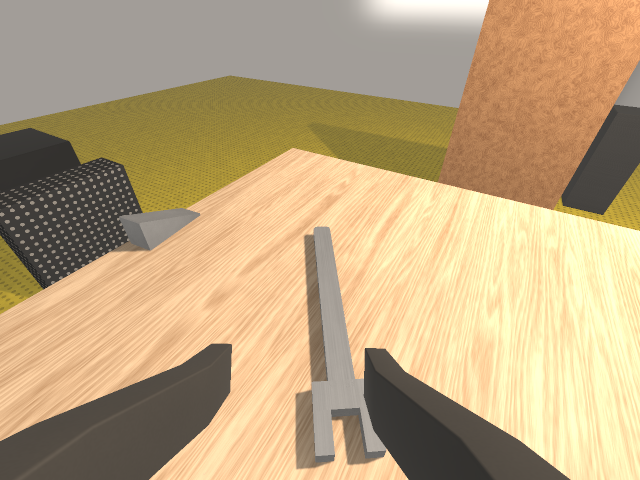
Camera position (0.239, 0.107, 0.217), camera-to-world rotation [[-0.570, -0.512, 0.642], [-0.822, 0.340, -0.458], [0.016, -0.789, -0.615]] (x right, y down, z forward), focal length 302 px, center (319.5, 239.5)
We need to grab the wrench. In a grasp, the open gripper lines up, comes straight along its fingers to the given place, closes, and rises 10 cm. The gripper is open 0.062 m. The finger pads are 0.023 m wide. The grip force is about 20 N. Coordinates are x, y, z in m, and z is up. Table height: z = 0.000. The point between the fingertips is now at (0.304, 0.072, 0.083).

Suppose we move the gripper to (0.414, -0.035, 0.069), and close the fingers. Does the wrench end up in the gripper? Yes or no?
No
